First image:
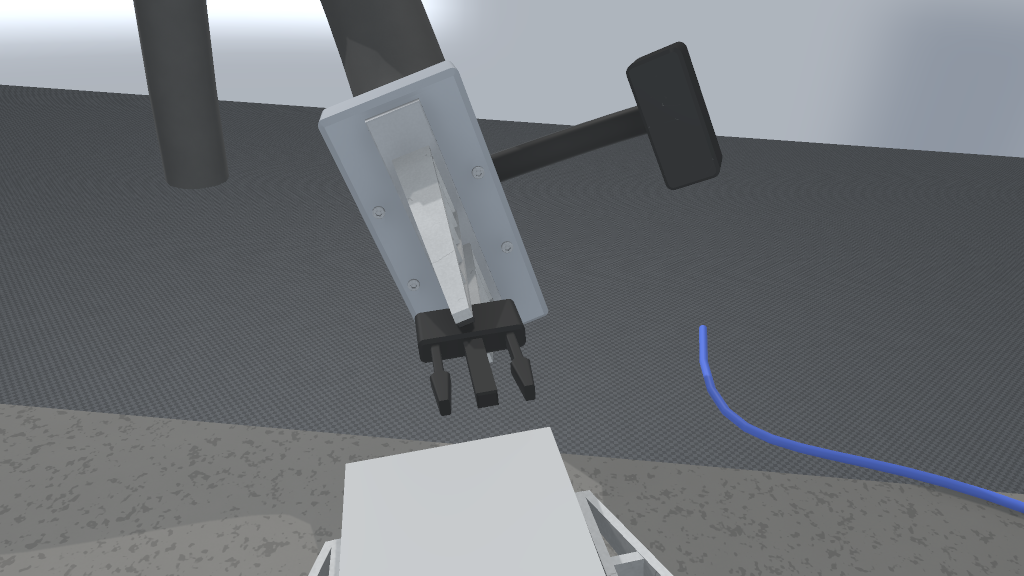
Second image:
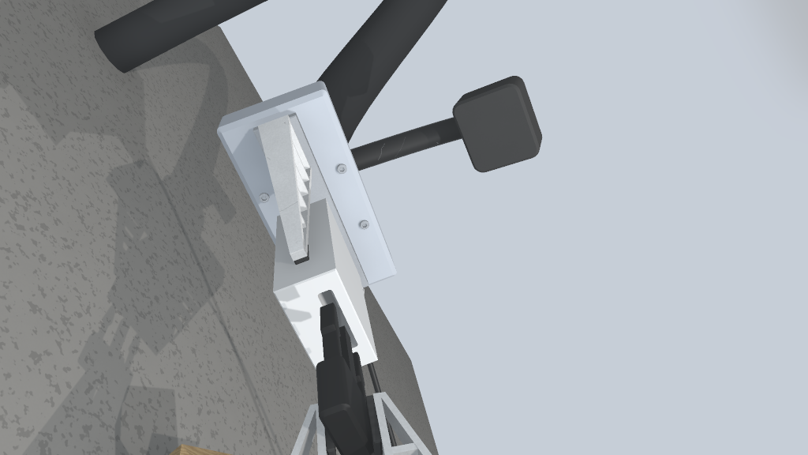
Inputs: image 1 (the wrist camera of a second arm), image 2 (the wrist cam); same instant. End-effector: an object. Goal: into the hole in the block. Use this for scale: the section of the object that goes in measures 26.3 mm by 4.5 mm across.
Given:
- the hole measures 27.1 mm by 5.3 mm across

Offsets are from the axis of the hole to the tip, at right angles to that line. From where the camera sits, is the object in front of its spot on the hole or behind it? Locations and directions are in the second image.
in front
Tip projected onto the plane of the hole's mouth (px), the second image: x=335, y=299

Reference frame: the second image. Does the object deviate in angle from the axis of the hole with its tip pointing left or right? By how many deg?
0°
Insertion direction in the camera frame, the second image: [-0.19, -0.45, 0.87]
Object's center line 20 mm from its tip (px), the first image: x=476, y=357
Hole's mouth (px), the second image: x=338, y=321
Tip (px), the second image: x=340, y=333
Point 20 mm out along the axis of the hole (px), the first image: x=451, y=411
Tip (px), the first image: x=487, y=400
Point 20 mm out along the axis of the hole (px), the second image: x=343, y=359
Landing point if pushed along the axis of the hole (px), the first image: x=500, y=450
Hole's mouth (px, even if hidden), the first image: x=460, y=466
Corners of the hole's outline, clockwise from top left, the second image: x=316, y=294, x=331, y=288, x=358, y=345, x=344, y=351

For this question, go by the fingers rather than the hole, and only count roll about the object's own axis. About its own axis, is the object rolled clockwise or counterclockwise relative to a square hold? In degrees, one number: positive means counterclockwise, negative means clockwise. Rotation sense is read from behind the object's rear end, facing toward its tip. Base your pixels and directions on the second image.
15
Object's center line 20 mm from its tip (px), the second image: x=346, y=378
